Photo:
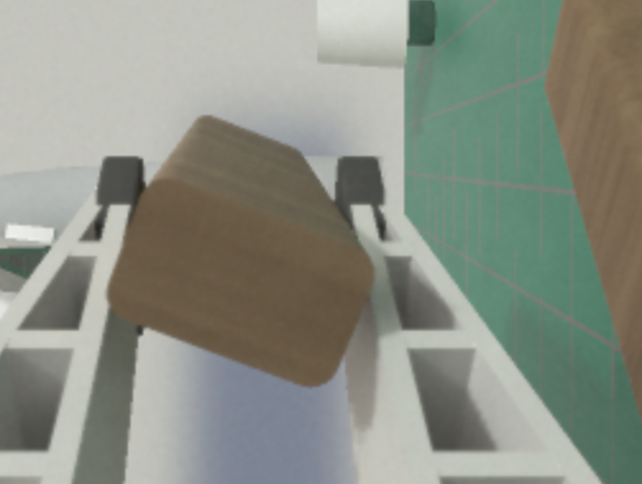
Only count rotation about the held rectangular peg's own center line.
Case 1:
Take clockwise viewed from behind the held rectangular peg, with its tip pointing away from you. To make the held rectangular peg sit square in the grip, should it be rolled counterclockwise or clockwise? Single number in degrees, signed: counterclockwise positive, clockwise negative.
+21
